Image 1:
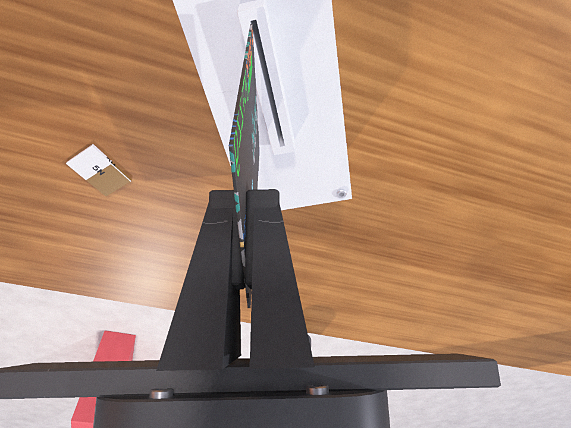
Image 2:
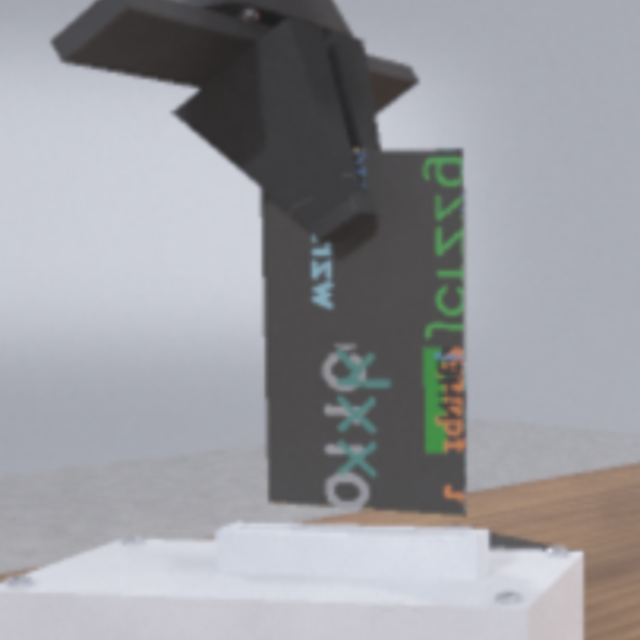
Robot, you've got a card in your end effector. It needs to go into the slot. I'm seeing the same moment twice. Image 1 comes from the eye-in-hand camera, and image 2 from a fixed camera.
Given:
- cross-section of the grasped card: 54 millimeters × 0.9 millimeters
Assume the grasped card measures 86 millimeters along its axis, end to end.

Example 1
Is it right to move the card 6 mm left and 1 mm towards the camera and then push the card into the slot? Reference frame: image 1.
Not yet. That move goes the wrong way. Turn the card 11 deg counterclockwise, as seen from its rear end. Move the card 6 mm right and 1 mm towards the camera. Then guide it straight in.
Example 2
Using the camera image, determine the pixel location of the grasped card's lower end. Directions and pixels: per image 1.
(255,94)
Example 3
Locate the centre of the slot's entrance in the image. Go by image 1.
(269,90)
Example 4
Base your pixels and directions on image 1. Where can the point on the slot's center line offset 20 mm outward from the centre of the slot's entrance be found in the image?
(269,112)
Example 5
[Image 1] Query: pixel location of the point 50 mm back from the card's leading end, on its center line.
(249,161)
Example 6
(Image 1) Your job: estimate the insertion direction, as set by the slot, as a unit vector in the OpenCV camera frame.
[-0.02, -0.66, 0.75]
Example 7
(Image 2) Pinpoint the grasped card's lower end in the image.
(365,509)
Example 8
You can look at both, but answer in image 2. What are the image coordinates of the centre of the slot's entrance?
(353,529)
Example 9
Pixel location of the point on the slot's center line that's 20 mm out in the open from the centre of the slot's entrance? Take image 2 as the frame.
(351,446)
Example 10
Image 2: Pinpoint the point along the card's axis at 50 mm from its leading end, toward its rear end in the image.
(361,303)
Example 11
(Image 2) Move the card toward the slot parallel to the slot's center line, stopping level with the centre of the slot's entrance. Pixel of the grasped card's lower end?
(365,525)
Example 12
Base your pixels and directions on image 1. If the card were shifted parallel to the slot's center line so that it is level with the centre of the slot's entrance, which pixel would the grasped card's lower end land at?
(255,90)
